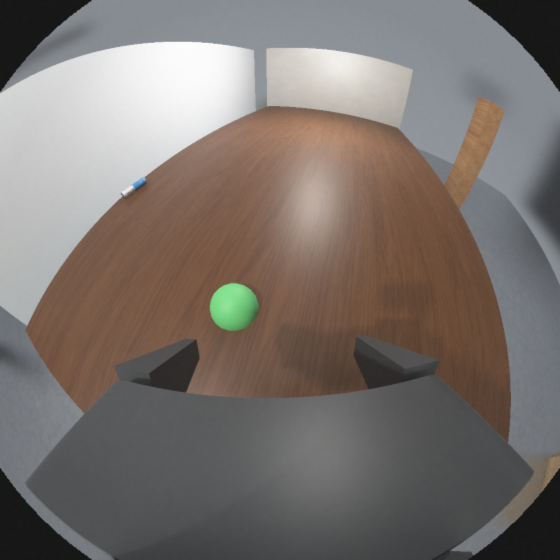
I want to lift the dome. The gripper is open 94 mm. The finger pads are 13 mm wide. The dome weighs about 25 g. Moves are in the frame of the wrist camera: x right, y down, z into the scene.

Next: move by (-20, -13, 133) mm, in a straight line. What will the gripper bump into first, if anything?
The dome

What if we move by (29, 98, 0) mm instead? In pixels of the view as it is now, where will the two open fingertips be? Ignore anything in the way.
(254, 463) and (372, 451)

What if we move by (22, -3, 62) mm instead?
(249, 323) and (354, 320)

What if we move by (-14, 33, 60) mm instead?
(211, 361) and (315, 361)

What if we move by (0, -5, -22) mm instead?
(182, 351) and (369, 348)

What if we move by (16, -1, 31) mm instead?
(233, 335) and (359, 331)

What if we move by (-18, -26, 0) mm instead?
(169, 305) and (327, 305)

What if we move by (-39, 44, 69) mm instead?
(191, 365) and (286, 368)
